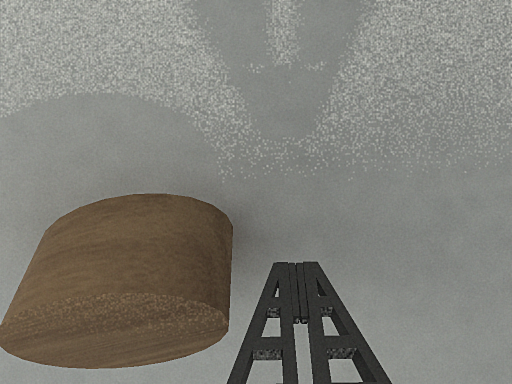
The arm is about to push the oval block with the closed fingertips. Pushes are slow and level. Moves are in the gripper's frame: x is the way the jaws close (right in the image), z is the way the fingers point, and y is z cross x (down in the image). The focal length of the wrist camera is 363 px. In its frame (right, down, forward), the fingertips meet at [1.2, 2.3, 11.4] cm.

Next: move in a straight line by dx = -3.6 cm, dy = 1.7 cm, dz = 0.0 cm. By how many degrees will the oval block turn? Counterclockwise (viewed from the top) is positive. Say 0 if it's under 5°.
0

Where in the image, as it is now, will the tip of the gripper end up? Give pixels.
[189, 293]

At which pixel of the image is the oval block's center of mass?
[123, 288]

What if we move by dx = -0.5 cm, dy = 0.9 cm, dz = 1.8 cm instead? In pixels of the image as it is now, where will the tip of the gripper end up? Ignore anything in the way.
[274, 236]

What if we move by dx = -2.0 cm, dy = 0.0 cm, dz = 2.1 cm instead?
[233, 214]

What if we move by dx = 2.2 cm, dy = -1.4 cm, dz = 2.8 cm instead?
[356, 169]

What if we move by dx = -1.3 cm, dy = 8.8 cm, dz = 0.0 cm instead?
[258, 359]

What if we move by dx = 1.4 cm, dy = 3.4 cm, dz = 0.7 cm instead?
[325, 293]

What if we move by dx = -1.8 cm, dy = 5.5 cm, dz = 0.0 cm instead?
[245, 334]

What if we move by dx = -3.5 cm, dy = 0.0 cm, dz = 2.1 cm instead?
[192, 215]
